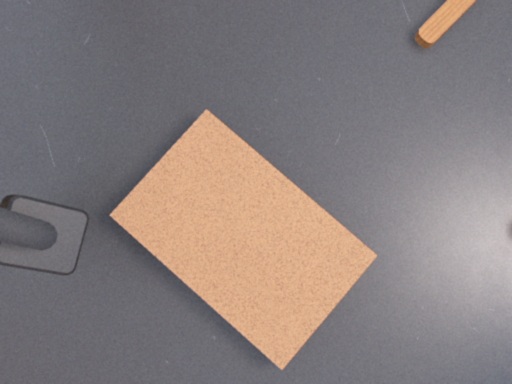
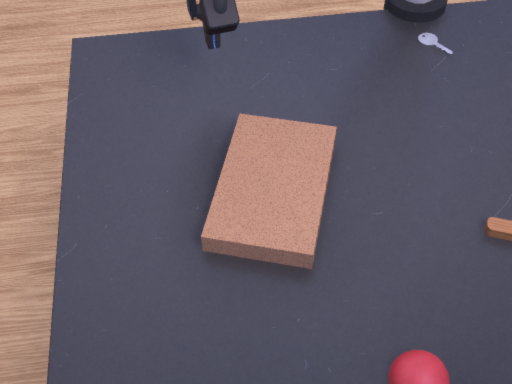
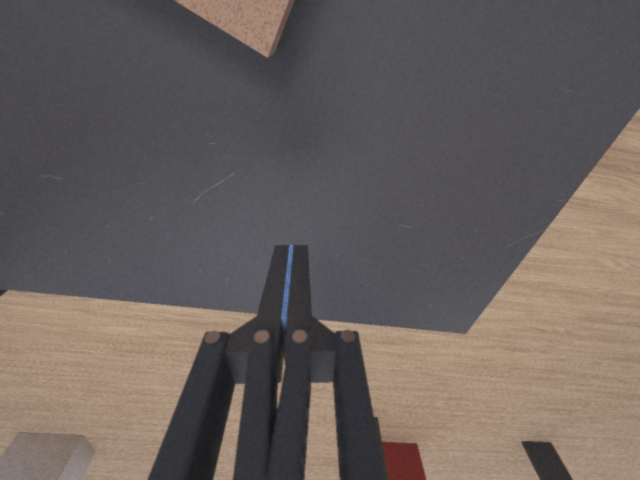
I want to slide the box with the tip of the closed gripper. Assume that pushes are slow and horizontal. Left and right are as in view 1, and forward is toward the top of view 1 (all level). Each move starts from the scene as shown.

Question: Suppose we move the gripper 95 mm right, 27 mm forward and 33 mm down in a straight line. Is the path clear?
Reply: Yes.

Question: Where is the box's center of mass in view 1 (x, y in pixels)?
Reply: [243, 236]

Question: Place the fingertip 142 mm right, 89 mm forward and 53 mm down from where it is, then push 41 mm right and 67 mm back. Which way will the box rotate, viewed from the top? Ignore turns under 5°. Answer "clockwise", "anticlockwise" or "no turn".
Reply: clockwise
